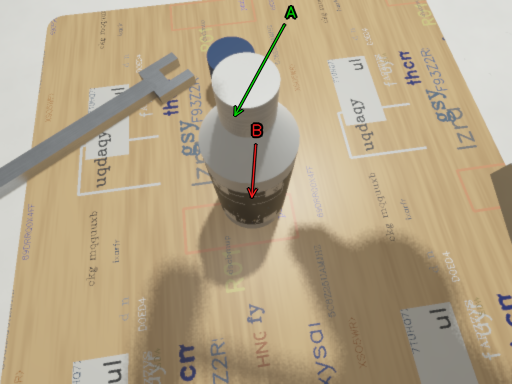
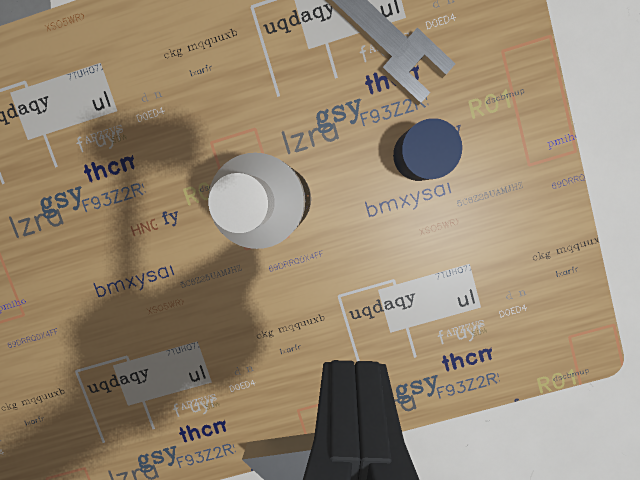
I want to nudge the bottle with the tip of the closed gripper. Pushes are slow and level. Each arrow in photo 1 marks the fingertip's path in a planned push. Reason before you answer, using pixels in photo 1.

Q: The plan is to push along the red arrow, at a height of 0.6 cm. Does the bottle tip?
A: Center of mass: [250, 168]
Path: [255, 144] to [251, 196]
The push is 0.6 cm up, and the edge of the base is 2.8 cm past the center of mass.
Tipping takes table friction over about 4.7, and most tables have less.
Answer: No
